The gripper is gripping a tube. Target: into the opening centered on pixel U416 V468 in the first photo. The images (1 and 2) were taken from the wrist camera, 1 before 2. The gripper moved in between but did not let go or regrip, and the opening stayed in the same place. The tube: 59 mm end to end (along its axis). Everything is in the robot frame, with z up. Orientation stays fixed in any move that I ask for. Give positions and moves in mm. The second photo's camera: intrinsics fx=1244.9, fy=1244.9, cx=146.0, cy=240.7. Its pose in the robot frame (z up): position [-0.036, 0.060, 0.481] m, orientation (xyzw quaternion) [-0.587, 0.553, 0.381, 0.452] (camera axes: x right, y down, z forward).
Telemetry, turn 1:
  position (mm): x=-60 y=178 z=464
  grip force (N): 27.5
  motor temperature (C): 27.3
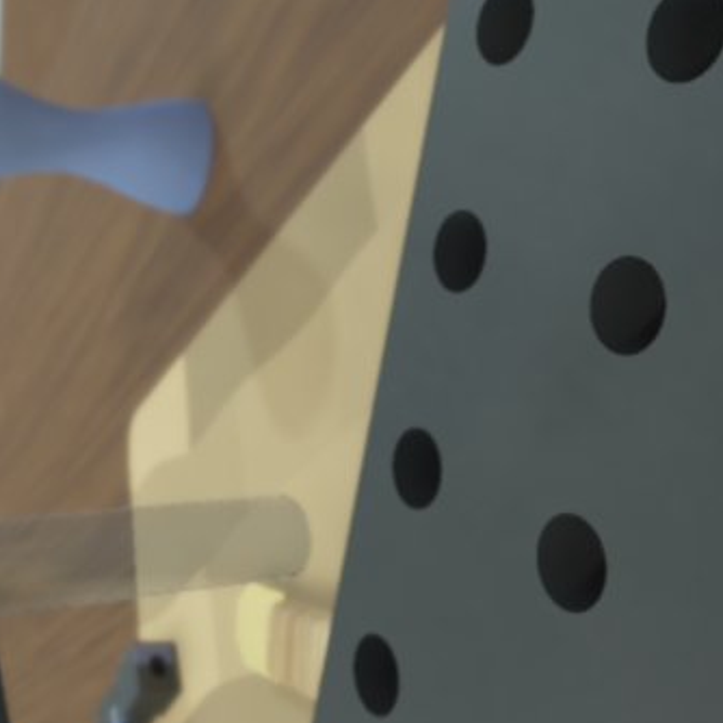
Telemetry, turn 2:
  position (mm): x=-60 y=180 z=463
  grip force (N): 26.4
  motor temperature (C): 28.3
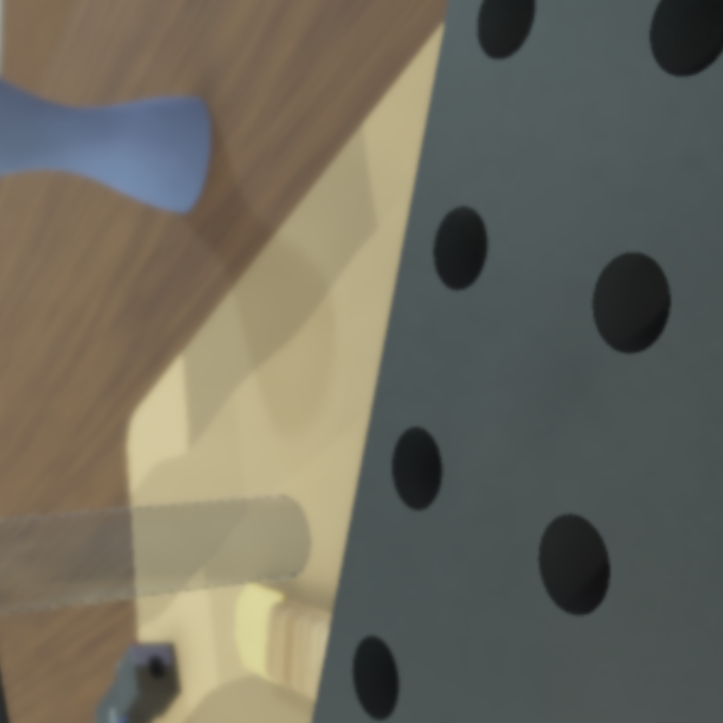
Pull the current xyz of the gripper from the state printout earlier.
x=-60 y=180 z=463
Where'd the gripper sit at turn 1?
x=-60 y=178 z=464
